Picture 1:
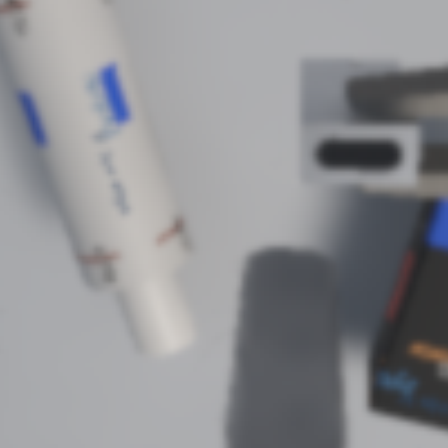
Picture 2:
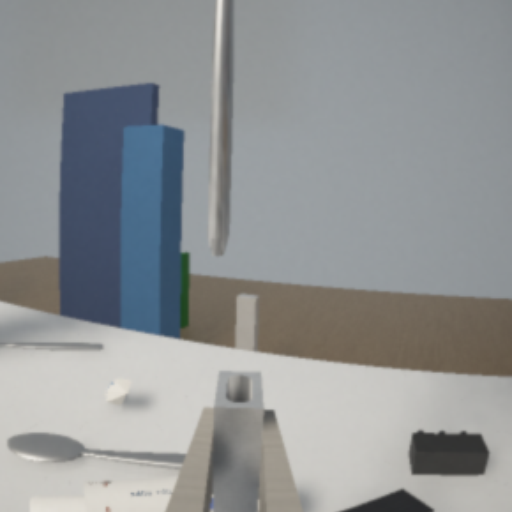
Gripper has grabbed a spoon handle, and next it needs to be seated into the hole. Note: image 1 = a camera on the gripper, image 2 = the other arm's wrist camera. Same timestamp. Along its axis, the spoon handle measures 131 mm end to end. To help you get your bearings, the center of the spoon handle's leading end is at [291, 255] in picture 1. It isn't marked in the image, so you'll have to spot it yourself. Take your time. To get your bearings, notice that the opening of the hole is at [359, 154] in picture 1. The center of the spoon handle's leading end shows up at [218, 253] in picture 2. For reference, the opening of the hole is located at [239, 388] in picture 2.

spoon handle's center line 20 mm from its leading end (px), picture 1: [289, 321]
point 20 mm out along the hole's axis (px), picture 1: [365, 200]
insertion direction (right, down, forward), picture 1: [0.03, -0.19, 0.98]
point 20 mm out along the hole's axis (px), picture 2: [242, 296]
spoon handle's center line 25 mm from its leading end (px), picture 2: [221, 136]
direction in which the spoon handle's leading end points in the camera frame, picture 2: [-0.02, 1.00, 0.08]
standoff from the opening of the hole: 27 mm
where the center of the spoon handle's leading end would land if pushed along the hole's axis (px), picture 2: [216, 368]
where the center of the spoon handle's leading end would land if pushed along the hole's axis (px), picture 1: [292, 187]

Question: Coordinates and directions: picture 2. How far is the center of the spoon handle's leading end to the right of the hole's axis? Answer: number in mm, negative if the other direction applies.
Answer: -5

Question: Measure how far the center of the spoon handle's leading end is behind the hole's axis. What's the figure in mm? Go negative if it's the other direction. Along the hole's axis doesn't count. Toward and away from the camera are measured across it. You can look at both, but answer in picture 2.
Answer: +10

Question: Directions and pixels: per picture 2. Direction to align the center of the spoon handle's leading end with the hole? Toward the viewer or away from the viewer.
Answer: toward
